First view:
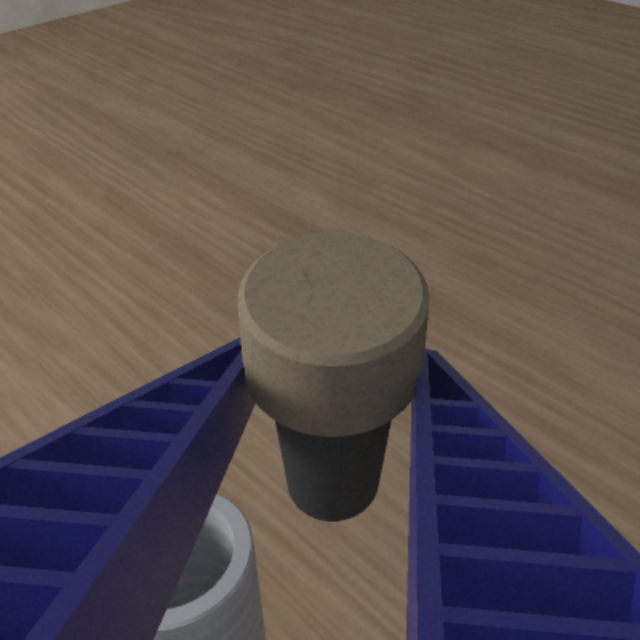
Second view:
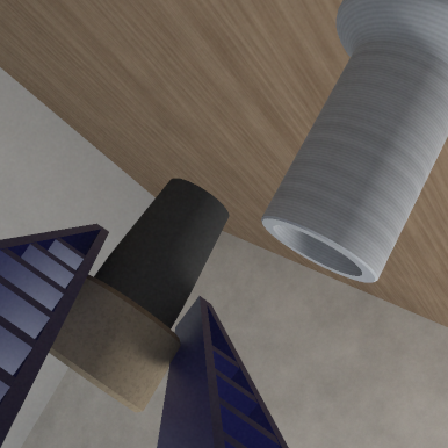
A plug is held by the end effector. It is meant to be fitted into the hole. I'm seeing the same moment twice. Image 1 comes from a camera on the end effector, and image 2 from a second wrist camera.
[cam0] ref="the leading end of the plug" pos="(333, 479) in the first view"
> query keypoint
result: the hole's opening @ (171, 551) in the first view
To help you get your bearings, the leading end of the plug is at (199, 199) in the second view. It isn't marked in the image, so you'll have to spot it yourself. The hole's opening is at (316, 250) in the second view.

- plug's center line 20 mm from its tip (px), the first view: (333, 401)
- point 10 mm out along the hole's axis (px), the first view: (162, 507)
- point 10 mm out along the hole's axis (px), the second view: (293, 294)
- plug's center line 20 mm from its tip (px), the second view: (149, 275)
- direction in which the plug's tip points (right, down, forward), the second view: [0.54, -0.77, 0.35]
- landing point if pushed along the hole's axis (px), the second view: (201, 194)
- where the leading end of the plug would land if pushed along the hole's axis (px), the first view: (333, 484)
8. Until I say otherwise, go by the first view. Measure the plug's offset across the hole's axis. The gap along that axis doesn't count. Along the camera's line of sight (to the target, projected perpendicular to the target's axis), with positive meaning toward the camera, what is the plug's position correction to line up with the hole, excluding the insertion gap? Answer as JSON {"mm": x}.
{"mm": 7}
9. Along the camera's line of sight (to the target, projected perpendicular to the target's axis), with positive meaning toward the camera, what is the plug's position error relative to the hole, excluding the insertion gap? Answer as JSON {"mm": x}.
{"mm": -7}
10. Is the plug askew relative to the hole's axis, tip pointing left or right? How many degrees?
1.2 degrees left
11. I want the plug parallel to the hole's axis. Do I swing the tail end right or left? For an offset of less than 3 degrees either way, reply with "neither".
neither
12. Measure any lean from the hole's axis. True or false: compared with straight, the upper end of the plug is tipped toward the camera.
True
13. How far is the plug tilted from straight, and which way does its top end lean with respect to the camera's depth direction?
7.1 degrees, top end toward the camera
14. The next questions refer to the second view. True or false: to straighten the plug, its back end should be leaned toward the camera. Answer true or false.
false
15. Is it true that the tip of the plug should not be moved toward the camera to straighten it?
No
